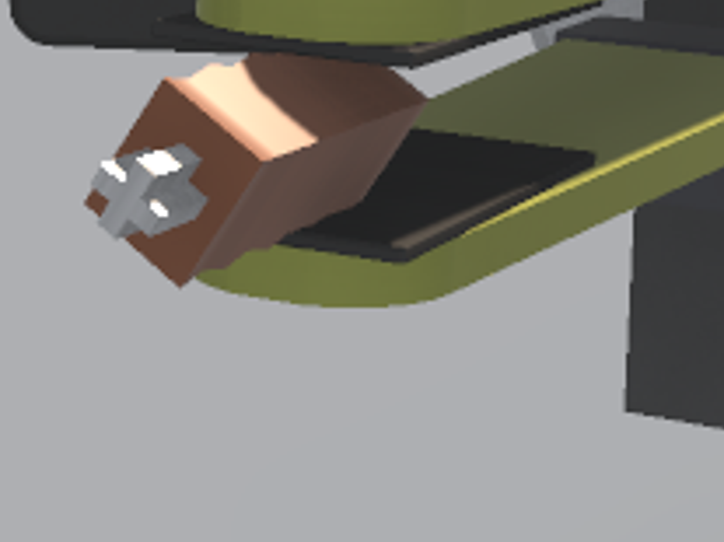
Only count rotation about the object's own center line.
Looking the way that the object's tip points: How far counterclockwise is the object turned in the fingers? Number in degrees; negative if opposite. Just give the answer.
+32

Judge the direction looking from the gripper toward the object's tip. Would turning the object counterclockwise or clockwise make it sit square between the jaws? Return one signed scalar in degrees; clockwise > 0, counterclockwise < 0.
+32
